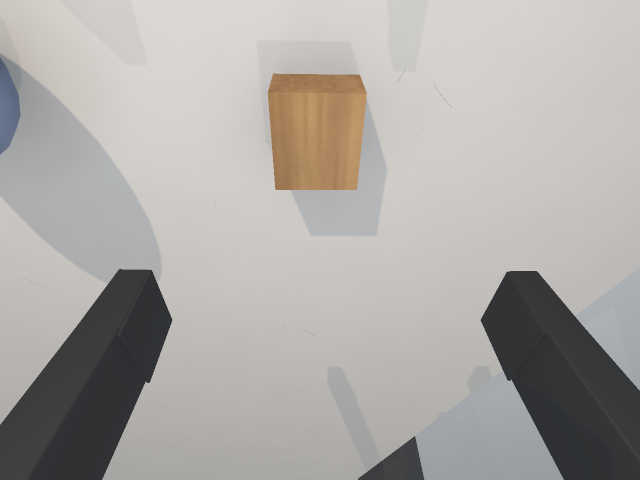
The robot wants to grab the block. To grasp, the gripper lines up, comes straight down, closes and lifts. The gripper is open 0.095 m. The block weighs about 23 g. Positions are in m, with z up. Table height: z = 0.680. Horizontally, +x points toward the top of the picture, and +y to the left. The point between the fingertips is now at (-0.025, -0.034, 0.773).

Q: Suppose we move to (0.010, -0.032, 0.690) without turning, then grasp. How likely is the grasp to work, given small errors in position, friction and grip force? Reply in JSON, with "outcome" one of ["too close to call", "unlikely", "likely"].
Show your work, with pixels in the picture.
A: Open fingertips: (200, 77) and (435, 83)
Their height above the table: 0.010 m
Way in: clear.
The fingers overlap it by 0.014 m from their tips.
Width at the pads: 0.036 m
Once gripped, the pads press on it head-on.
Weight: about 23 g
Center of mass: (316, 134), 0.018 m horizontally from the middle of where it's gripped
The pads can hold that.
Answer: {"outcome": "likely"}

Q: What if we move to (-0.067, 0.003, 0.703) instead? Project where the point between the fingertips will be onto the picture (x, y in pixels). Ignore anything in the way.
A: (252, 246)

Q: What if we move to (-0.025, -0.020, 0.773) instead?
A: (281, 298)

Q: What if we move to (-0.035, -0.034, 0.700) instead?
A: (323, 189)

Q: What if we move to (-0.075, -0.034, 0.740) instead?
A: (325, 310)
